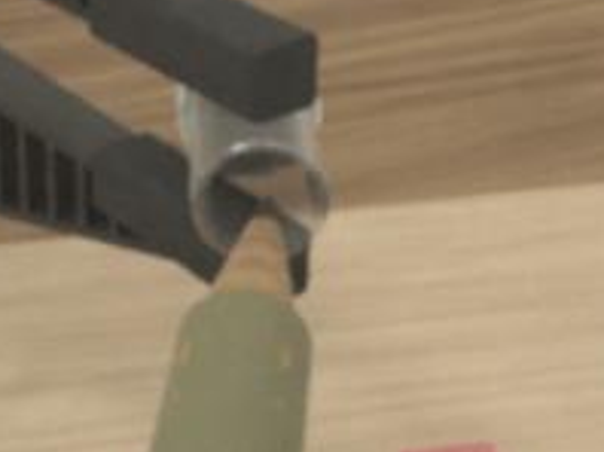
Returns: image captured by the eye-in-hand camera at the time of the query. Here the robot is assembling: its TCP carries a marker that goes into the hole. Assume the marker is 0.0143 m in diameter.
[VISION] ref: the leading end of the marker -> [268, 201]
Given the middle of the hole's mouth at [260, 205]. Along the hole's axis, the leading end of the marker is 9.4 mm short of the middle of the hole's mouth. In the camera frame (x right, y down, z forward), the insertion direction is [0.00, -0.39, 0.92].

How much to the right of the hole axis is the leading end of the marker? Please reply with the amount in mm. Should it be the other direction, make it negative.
1.1
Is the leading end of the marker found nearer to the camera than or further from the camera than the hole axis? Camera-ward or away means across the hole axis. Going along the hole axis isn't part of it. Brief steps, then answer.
Leading end at [268, 201], hole at [260, 205]
Gap along the axis ≈ 9.4 mm
Pushed straight in, it lands at [263, 168]
Its miss has a component of 36.1 px nearer to the camera
Scale that way ≈ 6.8 px/mm
Offset = 36.1 / 6.8 = 5.3 mm
Answer: Nearer
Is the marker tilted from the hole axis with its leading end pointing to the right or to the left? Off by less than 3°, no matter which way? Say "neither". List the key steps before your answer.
Leading end at [268, 201]
30 mm back along its center line: [247, 330]
If it were straight, that would be at [286, 332]
The difference has a component of 39.2 px to the left
At about 9.39 px/mm, that's 39.2 / 9.39 = 4.2 mm
Its rear end leans asin(4.2 / 30) = 8° that way, so its leading end points to the right
Answer: Right
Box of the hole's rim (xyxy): [202, 152, 319, 256]
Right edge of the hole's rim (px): [319, 197]
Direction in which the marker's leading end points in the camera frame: [0.14, -0.39, 0.91]
